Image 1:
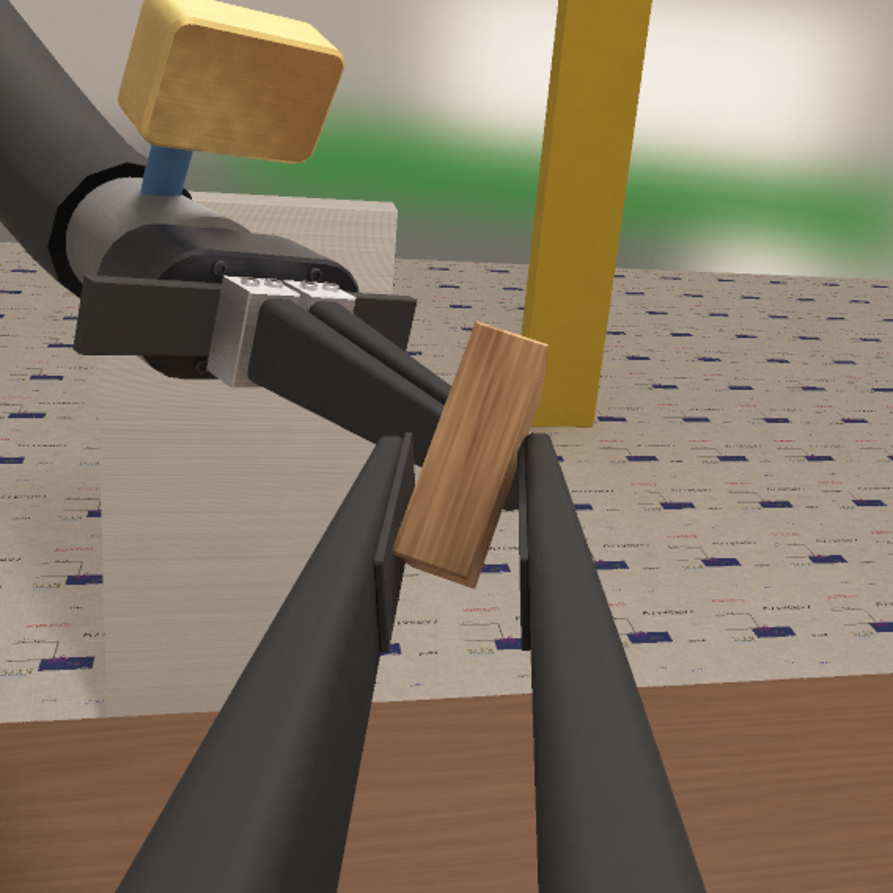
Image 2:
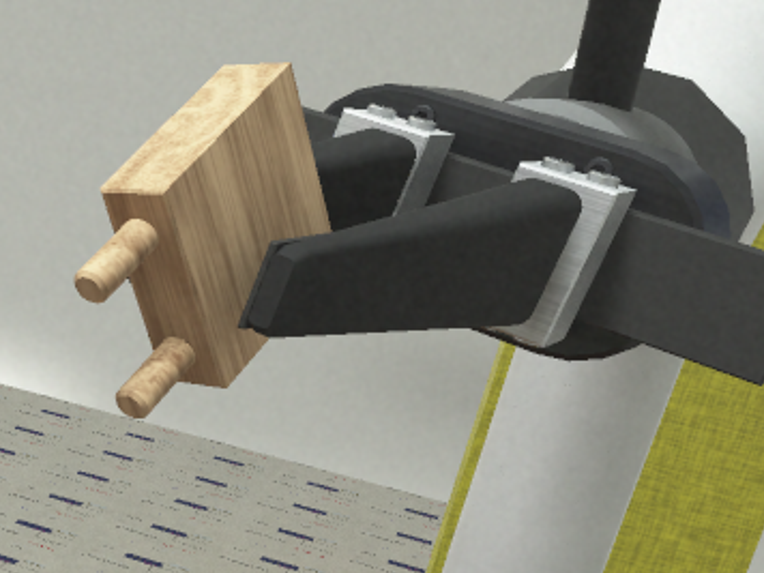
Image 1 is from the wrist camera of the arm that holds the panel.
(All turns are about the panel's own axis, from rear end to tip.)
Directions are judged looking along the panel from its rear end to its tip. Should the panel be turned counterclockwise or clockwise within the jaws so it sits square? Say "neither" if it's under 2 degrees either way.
Counterclockwise
